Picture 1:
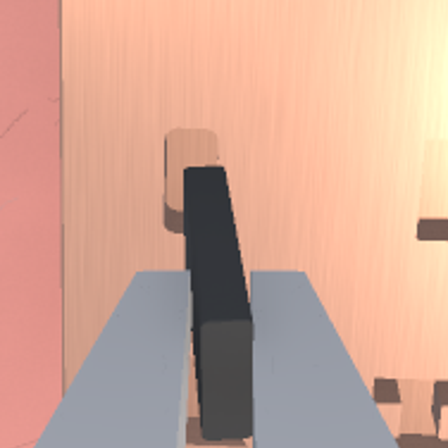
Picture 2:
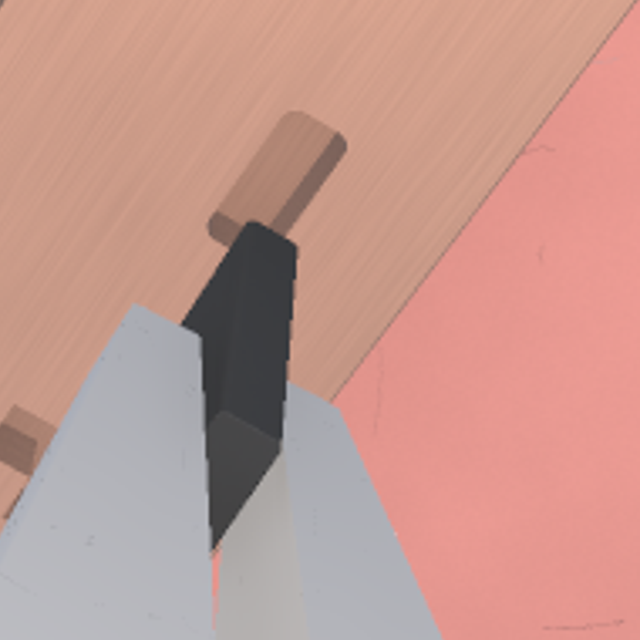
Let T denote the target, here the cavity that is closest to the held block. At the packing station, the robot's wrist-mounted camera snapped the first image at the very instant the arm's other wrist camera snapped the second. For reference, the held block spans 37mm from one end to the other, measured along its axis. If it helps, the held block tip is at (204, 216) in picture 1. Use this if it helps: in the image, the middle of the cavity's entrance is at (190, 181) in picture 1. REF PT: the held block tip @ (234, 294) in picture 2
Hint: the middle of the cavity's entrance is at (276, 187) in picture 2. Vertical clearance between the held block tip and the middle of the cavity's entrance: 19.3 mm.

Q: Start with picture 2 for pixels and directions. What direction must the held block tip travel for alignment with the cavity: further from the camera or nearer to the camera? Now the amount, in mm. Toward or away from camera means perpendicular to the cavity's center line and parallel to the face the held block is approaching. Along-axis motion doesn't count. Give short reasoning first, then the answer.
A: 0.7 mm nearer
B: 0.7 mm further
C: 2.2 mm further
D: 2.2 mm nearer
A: Picture 2: tip at (234, 294), cavity at (276, 187)
Picture 1: tip at (204, 216), cavity at (190, 181)
Let g be the gap along the axis, d the offset away from picture 2's camera, and s the offset to the right in picture 2
s ≈ -4.6 mm
In picture 2 it looks 10.2 mm out along the axis: 0.43 g + 0.9 d + 0.02 s = 10.2
In picture 1 it looks 4.7 mm out along the axis: 0.45 g - 0.72 d + 0.53 s = 4.7
Solving: g = 19.4 mm, d = 2.2 mm
Answer: D
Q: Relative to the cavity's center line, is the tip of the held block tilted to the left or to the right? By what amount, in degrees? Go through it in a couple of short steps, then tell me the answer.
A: Tip at (234, 294)
30 mm back along its center line: (209, 454)
If it were straight, that would be at (234, 473)
The difference has a component of 25.0 px to the left
At about 12.16 px/mm, that's 25.0 / 12.16 = 2.1 mm
Its back end leans asin(2.1 / 30) = 4° that way, so its tip points to the right
Answer: right, 4°
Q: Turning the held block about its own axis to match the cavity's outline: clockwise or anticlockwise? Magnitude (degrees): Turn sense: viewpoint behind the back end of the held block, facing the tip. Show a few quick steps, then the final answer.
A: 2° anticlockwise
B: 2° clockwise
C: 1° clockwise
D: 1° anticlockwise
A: Across its tip, its midline runs from (209, 279) to (260, 308)
Matched to the cavity, that would run from (209, 278) to (259, 309)
So it's rolled about 2° anticlockwise
Answer: B
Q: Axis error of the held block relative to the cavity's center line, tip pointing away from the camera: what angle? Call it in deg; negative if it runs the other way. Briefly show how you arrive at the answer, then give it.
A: Tip at (234, 294)
30 mm back along its center line: (209, 454)
If it were straight, that would be at (234, 473)
The difference has a component of 18.3 px nearer to the camera
At about 10.4 px/mm, that's 18.3 / 10.4 = 1.8 mm
Its back end leans asin(1.8 / 30) = 3° that way, so its tip points further from the camera
Answer: 3
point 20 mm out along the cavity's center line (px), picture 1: (185, 247)
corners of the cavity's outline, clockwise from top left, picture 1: (165, 127), (218, 129), (214, 234), (162, 232)
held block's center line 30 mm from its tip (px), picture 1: (222, 343)
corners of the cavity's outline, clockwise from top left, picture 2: (290, 103), (354, 141), (262, 267), (200, 232)
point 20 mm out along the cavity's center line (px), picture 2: (281, 276)
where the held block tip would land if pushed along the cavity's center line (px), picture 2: (234, 206)
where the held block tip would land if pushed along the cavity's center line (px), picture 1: (207, 156)
